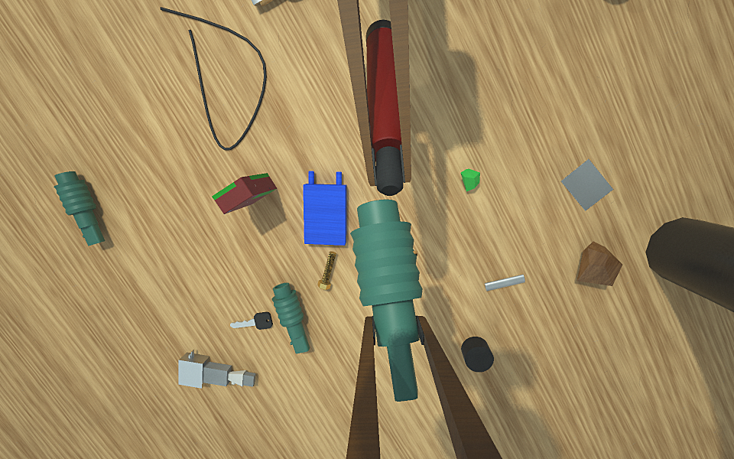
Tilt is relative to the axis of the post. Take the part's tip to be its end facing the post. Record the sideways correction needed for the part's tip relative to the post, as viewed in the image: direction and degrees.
Right, 7°
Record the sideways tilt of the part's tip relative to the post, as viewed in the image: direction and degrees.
Left, 7°
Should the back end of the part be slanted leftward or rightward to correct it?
It should be slanted leftward.
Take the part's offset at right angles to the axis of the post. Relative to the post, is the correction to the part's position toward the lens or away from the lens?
Toward the lens
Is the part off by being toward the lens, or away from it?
Away from the lens, 3.0 mm.
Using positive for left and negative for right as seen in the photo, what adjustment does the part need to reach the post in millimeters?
-6.2 mm
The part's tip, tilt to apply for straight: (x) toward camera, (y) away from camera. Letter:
y
